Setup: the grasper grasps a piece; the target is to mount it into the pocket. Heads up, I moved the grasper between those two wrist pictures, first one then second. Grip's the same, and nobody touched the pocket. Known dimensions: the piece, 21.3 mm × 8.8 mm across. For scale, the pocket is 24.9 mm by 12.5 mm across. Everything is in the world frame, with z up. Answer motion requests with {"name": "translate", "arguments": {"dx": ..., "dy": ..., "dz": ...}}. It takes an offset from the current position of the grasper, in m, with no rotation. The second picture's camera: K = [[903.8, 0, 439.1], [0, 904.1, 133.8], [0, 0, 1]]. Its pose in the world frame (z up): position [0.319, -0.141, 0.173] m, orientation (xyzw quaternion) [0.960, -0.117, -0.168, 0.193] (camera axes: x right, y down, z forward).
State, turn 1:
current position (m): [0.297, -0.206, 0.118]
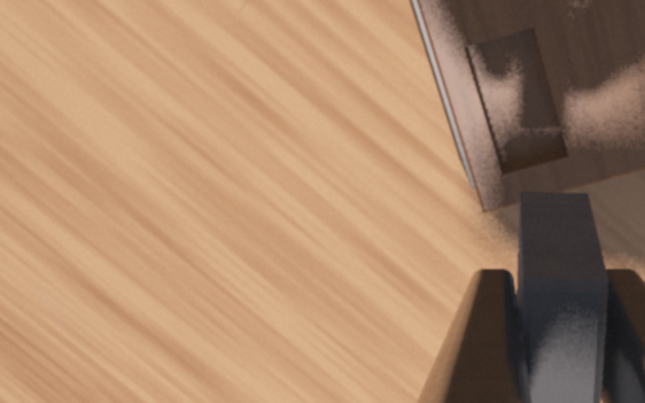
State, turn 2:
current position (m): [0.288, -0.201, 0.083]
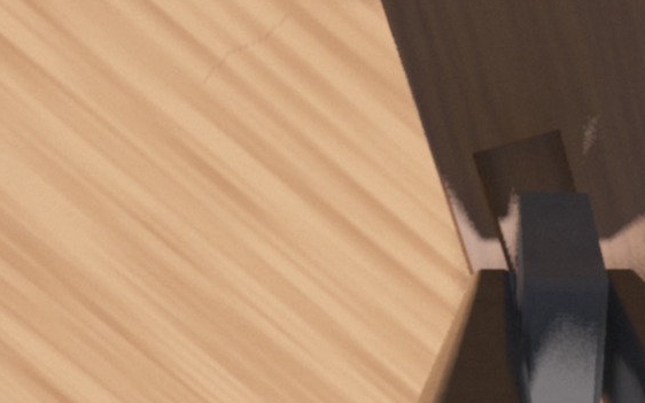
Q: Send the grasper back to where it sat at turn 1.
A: {"name": "translate", "arguments": {"dx": 0.009, "dy": -0.005, "dz": 0.035}}
